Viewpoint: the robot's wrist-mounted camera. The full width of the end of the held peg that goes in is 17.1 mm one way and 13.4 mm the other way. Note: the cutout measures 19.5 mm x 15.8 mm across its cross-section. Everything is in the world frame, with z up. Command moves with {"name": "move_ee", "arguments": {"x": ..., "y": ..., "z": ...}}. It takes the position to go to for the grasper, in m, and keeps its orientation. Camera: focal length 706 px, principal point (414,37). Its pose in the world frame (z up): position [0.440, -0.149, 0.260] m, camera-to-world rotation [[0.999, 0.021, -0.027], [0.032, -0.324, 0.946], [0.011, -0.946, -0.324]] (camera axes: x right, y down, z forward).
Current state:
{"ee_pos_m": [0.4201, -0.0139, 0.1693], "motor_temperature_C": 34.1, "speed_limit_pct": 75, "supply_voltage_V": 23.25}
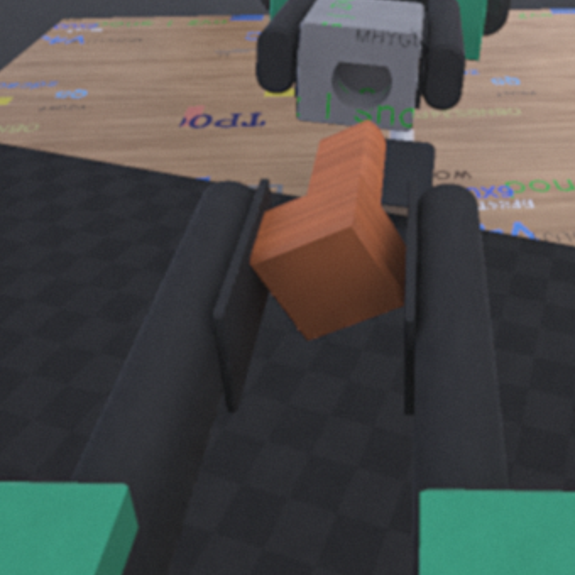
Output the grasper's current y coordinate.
-0.0139

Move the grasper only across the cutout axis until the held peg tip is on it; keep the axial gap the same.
{"name": "move_ee", "arguments": {"x": 0.4179, "y": -0.0139, "z": 0.1696}}

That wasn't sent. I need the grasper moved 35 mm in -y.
{"name": "move_ee", "arguments": {"x": 0.4201, "y": -0.0489, "z": 0.1693}}
